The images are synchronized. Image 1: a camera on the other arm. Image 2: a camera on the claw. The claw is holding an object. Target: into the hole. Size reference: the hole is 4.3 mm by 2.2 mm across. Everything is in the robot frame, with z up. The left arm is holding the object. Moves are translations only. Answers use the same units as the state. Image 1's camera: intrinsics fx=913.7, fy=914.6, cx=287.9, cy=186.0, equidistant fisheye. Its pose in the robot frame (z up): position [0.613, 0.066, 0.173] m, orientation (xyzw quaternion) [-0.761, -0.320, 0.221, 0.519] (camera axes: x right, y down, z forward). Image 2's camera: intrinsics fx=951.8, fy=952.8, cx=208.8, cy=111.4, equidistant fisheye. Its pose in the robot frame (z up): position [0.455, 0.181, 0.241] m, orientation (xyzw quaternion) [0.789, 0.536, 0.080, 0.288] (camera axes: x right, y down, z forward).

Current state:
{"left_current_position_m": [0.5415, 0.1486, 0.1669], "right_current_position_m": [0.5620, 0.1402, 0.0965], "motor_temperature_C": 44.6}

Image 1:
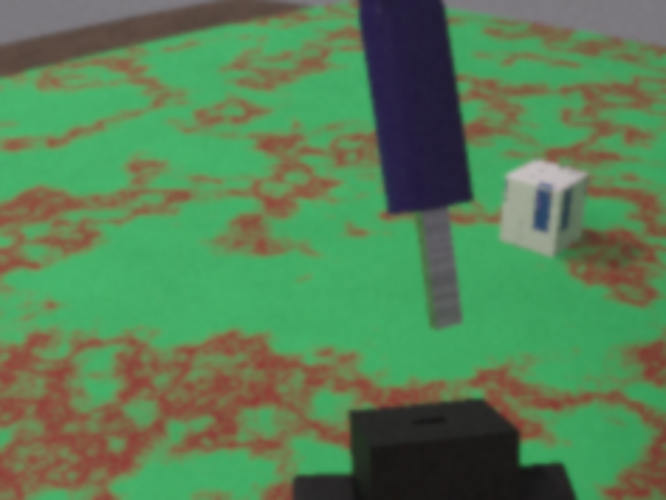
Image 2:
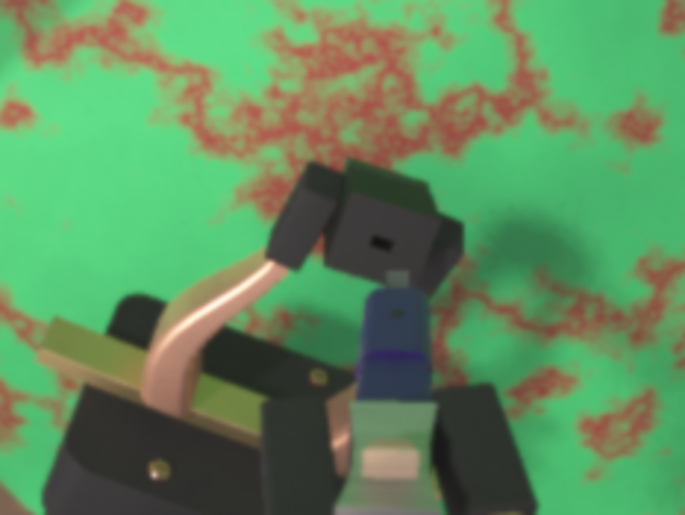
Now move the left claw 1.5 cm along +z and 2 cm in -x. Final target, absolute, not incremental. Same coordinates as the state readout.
[0.5215, 0.1486, 0.1819]

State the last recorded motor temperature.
44.6 C

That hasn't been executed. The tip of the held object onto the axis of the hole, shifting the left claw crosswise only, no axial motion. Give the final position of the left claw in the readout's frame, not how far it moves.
[0.5398, 0.1472, 0.1667]
